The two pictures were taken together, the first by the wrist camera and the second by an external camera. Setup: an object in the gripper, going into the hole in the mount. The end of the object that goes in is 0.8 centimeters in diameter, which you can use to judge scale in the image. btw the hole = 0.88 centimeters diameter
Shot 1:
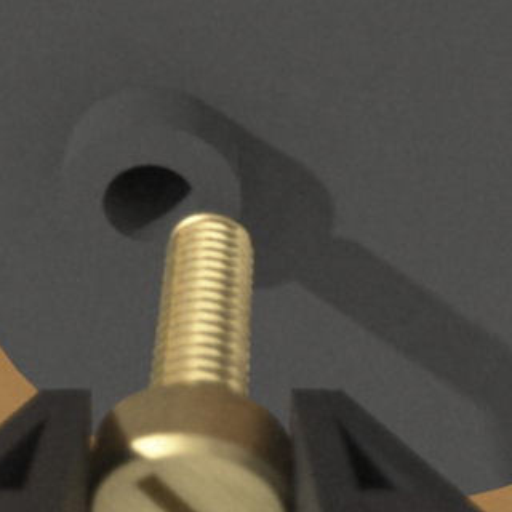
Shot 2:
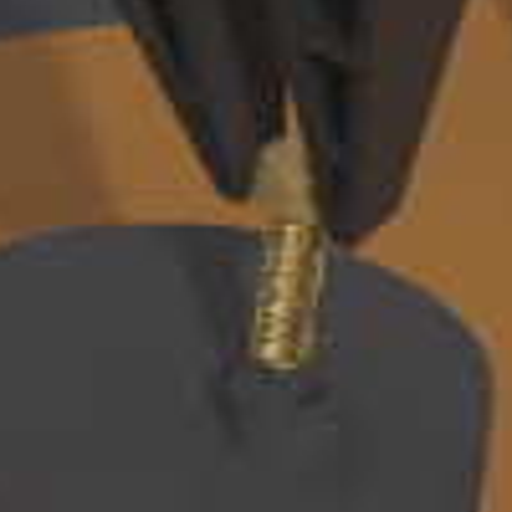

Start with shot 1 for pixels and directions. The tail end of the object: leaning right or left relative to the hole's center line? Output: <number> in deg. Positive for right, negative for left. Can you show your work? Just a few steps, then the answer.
Tip at (210, 244)
20 mm back along its center line: (196, 412)
If it were straight, that would be at (214, 403)
The difference has a component of 17.1 px left
At about 12.78 px/mm, that's 17.1 / 12.78 = 1.3 mm
Its tail end leans asin(1.3 / 20) = 4° that way, so its tip points right
=> -4
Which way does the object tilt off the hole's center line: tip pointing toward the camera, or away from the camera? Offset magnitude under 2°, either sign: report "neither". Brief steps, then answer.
Tip at (210, 244)
20 mm back along its center line: (196, 412)
If it were straight, that would be at (214, 403)
The difference has a component of 10.5 px away from the camera
At about 9.64 px/mm, that's 10.5 / 9.64 = 1.1 mm
Its tail end leans asin(1.1 / 20) = 3° that way, so its tip points toward the camera
=> Toward
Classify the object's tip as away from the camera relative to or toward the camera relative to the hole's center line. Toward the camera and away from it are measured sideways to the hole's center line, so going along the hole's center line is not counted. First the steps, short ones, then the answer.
Shot 1: tip at (210, 244), hole at (149, 203)
Shot 2: tip at (277, 354), hole at (293, 388)
Let g be the gap along the axis, d the offset away from shot 1's camera, and s the offset to the right in shot 1
s ≈ 5.8 mm
In shot 1 it looks 3.5 mm out along the axis: 0.58 g + 0.81 d - 0.04 s = 3.5
In shot 2 it looks 4.5 mm out along the axis: 0.87 g + 0.4 d + 0.3 s = 4.5
Solving: g = 1.6 mm, d = 3.5 mm
=> Away
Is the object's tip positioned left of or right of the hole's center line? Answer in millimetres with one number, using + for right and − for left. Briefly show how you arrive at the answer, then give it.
Tip at (210, 244), hole at (149, 203)
Gap along the axis ≈ 1.8 mm
Pushed straight in, it lands at (210, 233)
Its miss has a component of 61.0 px right
Scale that way ≈ 10.61 px/mm
Offset = 61.0 / 10.61 = 5.7 mm
=> 5.7
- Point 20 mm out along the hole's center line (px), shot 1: (141, 354)
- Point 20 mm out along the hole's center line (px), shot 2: (304, 258)
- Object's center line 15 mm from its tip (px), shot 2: (294, 258)
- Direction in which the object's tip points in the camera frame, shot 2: [-0.12, 0.84, 0.53]
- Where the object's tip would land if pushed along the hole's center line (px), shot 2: (276, 365)
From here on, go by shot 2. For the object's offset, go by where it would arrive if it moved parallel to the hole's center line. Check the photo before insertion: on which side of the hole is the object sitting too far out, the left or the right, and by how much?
The left, 2.6 mm
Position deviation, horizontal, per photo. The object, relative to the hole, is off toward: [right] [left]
Left
